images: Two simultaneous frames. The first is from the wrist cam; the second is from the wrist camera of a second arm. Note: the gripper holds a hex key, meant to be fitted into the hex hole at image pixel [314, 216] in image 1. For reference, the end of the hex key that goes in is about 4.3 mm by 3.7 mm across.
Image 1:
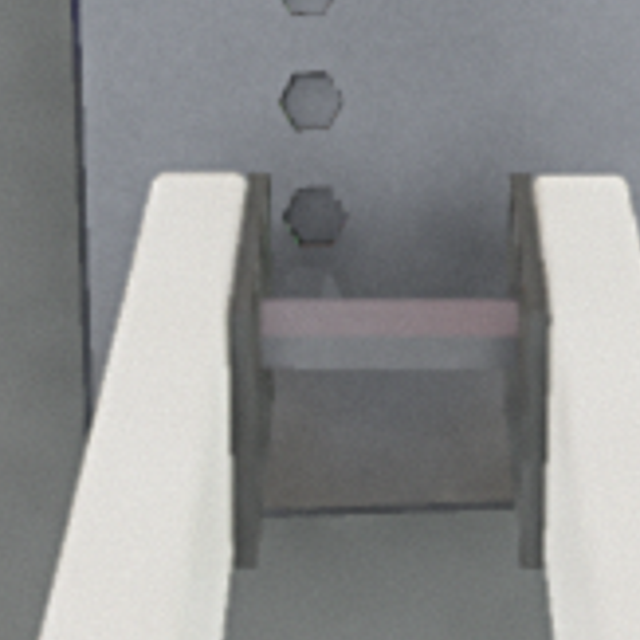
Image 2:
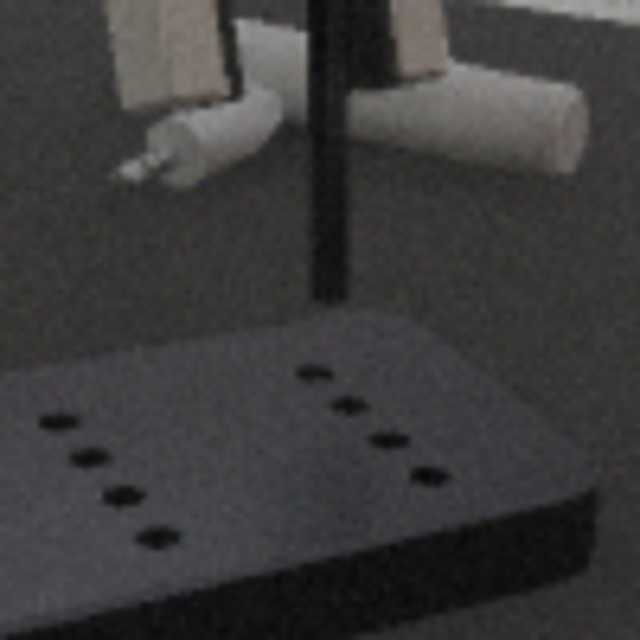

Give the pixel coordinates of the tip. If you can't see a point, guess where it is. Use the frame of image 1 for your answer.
(310,293)
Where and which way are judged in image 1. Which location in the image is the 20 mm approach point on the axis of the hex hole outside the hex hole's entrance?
(305,223)
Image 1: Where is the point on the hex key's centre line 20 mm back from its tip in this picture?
(305,314)
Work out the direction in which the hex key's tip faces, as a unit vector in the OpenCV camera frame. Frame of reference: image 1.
[-0.03, -0.01, 1.00]
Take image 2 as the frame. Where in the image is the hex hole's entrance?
(349,405)
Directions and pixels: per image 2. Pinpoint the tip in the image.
(330,299)
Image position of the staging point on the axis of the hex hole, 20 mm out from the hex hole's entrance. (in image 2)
(353,220)
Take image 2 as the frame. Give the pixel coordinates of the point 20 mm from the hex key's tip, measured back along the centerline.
(328,106)
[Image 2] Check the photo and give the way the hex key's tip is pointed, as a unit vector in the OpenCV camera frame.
[-0.04, 0.86, 0.51]
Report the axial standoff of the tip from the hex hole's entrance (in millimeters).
9.7
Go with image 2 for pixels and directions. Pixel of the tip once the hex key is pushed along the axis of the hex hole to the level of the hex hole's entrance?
(329,385)
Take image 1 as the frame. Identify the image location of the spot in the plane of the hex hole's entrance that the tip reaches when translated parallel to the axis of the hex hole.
(314,286)
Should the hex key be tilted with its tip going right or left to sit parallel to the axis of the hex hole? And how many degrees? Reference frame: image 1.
1.0 deg right
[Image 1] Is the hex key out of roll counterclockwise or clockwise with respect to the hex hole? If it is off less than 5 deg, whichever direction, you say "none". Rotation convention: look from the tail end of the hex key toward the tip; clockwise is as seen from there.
none
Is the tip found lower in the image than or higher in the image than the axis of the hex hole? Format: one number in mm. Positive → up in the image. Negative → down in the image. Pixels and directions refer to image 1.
-5.1
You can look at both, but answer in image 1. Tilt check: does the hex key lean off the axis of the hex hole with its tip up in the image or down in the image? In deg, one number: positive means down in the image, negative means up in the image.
-0.7
